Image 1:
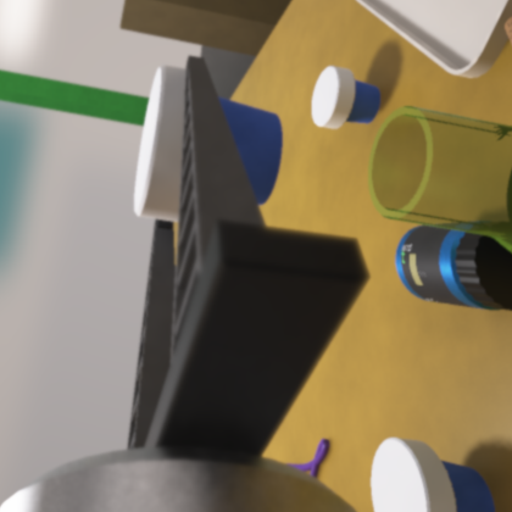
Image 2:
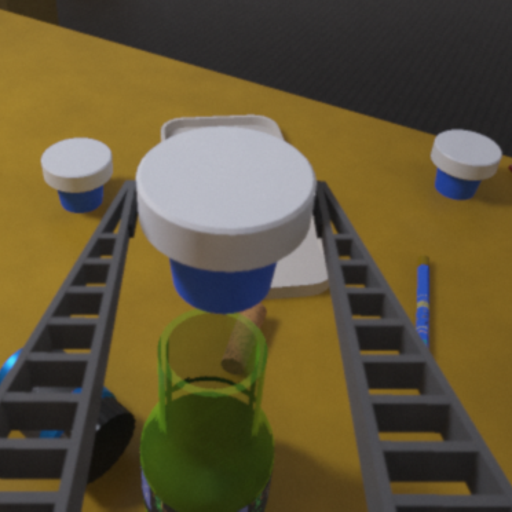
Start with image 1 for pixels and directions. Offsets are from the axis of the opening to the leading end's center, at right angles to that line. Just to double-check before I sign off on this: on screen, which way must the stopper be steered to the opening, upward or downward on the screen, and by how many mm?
Upward, 7 mm
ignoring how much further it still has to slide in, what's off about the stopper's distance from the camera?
it's too close
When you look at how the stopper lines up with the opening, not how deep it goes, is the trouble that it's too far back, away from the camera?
No
